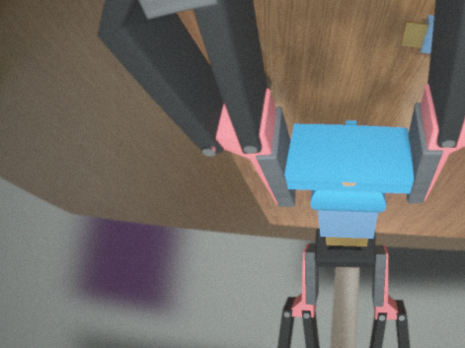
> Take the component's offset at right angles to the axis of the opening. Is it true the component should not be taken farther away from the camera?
No
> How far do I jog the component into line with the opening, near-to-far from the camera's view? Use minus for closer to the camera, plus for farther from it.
+7.1 mm
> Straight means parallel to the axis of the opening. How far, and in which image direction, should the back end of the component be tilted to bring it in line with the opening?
3° to the left
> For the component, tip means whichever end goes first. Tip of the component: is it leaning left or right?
Left.
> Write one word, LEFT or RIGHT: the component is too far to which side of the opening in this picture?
RIGHT
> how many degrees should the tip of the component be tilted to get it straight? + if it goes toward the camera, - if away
-8°
